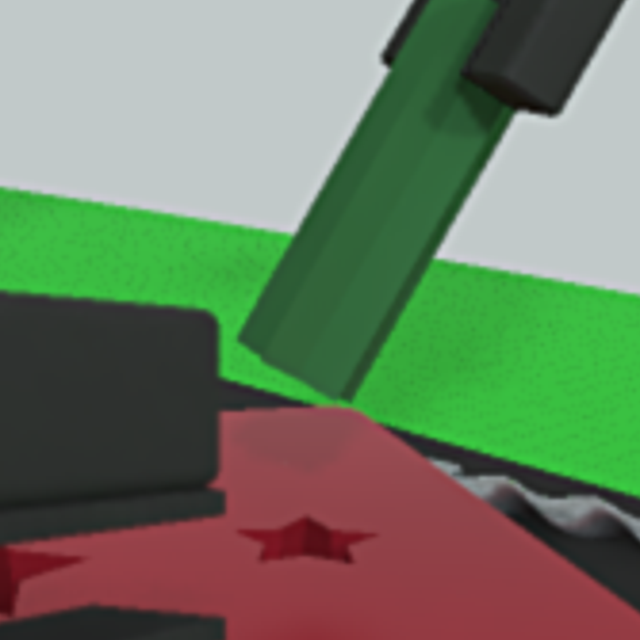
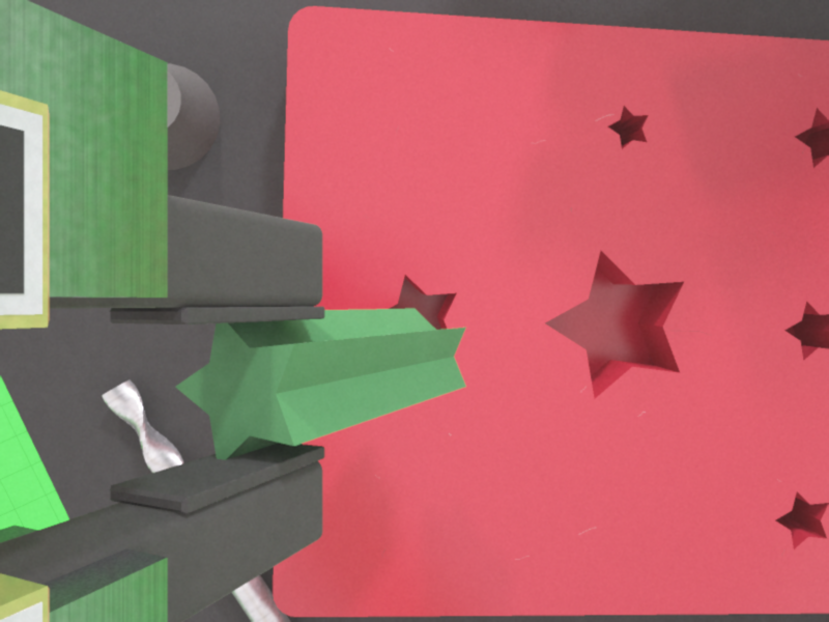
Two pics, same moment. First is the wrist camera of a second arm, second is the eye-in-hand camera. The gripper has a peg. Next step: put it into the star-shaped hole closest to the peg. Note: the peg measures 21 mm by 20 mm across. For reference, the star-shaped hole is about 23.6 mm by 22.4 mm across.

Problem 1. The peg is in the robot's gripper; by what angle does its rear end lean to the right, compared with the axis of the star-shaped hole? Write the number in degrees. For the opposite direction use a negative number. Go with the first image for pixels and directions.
28

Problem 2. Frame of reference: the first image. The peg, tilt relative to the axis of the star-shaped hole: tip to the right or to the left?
Left

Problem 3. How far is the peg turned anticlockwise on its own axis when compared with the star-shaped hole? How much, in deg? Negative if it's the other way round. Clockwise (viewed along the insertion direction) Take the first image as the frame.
2

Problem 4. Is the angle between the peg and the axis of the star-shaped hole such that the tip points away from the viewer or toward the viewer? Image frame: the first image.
Toward

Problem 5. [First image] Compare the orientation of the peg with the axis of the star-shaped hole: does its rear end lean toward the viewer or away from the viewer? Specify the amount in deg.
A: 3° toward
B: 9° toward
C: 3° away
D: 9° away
D

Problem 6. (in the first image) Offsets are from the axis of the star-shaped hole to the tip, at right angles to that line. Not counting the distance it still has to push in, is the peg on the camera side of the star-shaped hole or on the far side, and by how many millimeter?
On the far side, 6.1 mm.

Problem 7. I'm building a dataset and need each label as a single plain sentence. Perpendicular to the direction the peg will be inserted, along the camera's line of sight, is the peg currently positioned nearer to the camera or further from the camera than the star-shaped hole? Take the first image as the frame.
It is positioned further from the camera.

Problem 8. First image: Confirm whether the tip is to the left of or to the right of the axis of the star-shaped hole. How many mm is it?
2.4 mm left

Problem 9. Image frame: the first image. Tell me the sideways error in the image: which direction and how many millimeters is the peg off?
Left, 2.4 mm
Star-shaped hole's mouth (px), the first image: [306, 540]
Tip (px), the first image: [294, 375]
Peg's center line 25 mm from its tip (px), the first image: [373, 234]
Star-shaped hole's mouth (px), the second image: [418, 319]
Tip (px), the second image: [428, 355]
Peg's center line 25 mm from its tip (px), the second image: [376, 365]
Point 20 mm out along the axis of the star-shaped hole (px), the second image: [425, 324]
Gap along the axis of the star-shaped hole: 25.1 mm
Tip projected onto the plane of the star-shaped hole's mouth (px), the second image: [418, 344]
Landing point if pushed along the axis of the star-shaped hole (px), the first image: [291, 527]

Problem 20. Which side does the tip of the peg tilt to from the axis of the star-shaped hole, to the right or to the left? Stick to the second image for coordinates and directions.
Right

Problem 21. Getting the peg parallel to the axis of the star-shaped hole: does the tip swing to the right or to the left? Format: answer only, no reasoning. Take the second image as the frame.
Left
